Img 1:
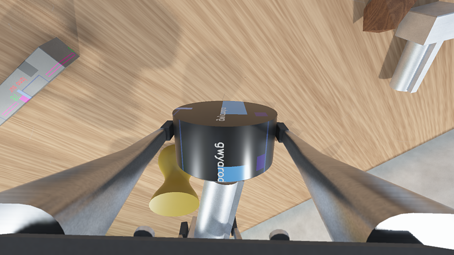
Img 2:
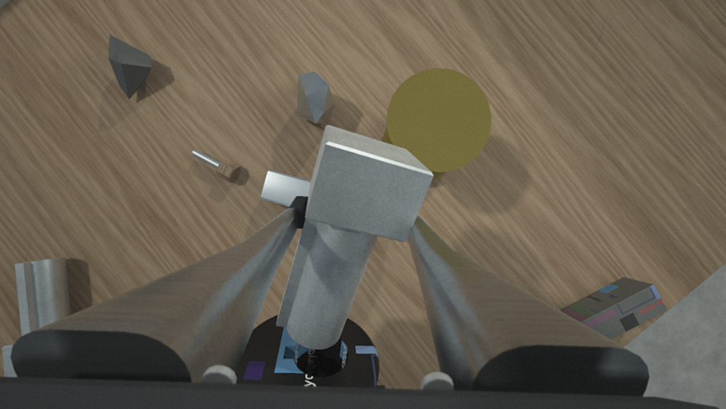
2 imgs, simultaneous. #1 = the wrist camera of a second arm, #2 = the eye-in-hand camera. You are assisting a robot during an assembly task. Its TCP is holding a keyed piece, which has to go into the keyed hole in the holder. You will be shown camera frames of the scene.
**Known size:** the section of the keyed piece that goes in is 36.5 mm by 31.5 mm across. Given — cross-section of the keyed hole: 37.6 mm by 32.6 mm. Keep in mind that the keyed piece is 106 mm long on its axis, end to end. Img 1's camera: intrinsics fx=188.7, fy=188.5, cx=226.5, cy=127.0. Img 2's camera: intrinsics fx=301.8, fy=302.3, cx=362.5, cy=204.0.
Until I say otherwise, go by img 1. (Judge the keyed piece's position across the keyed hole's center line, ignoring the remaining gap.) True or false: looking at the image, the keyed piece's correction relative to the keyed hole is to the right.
False
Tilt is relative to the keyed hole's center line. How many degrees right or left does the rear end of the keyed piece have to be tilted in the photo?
11° right.
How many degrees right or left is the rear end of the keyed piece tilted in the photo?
11° left.
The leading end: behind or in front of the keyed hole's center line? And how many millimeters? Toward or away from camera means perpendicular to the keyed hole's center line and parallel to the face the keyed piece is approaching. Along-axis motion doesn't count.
In front, 0.7 mm
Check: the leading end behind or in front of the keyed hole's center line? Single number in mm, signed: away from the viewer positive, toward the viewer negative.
-0.7
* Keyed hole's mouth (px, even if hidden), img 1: (216, 154)
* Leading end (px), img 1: (222, 174)
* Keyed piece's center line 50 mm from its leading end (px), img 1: (213, 216)
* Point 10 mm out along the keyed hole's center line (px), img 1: (216, 164)
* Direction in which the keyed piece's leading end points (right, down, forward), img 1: [0.20, -0.93, -0.30]
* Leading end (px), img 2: (314, 326)
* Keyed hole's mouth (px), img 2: (321, 352)
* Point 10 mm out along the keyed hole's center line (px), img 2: (322, 339)
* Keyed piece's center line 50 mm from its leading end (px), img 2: (338, 252)
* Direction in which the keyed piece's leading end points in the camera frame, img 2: [-0.31, 0.89, 0.34]
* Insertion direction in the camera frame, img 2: [-0.12, 0.93, 0.35]
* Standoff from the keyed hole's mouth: 20.3 mm
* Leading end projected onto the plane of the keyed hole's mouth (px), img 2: (311, 353)
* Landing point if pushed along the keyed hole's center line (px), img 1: (222, 155)
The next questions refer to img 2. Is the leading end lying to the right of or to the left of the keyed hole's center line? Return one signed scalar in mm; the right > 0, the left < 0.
-5.4
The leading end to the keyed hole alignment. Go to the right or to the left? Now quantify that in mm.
Right, 5.4 mm
